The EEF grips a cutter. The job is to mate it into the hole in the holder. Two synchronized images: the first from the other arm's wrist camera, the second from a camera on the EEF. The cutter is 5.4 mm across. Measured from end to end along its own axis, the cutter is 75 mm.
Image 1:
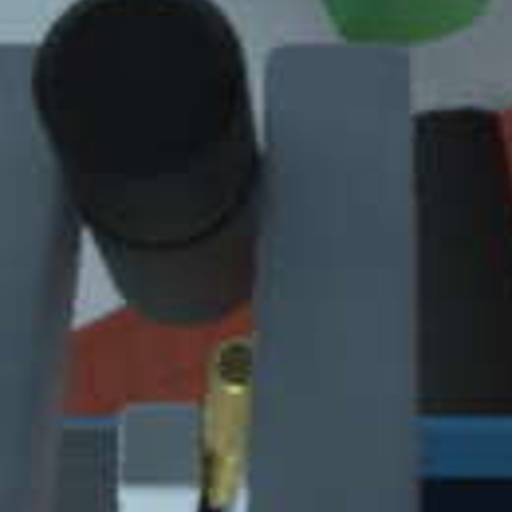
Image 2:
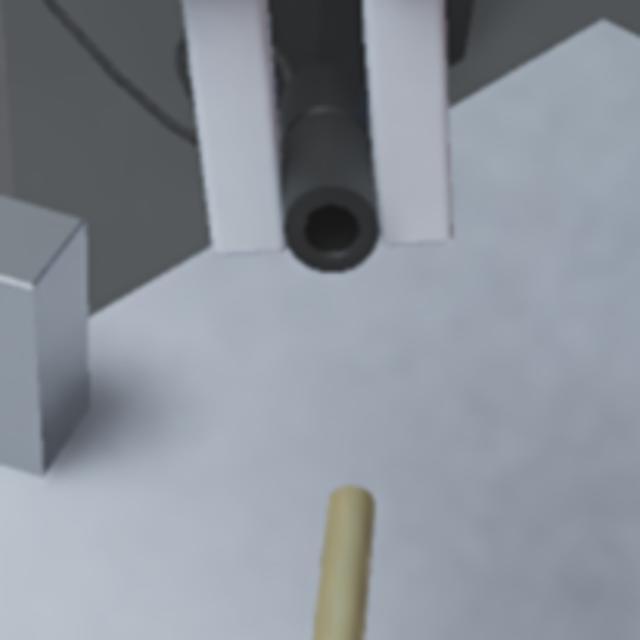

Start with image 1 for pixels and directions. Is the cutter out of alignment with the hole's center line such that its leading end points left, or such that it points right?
Right

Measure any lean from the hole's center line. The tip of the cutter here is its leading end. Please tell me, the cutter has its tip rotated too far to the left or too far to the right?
Too far to the right.

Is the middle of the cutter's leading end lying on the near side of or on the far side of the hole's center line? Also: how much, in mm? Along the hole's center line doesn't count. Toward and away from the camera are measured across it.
Far side, 3 mm

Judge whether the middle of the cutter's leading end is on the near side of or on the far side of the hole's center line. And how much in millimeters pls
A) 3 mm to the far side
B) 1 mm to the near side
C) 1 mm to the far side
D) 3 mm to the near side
A

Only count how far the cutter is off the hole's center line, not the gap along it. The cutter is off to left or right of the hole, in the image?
Right

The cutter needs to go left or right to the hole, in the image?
Left

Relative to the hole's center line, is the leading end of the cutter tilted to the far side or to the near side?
Near side

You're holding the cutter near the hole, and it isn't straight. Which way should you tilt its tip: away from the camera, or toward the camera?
away
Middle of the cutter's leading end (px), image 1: (239, 364)
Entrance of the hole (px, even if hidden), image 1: (188, 244)
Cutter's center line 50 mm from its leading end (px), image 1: (222, 453)
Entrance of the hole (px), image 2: (331, 230)
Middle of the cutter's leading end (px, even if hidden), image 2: (352, 501)
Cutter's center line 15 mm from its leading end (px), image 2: (342, 595)
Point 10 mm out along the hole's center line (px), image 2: (334, 272)
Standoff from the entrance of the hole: 51 mm
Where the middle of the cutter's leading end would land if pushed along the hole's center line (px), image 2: (337, 251)
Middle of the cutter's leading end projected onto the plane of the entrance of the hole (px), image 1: (197, 205)
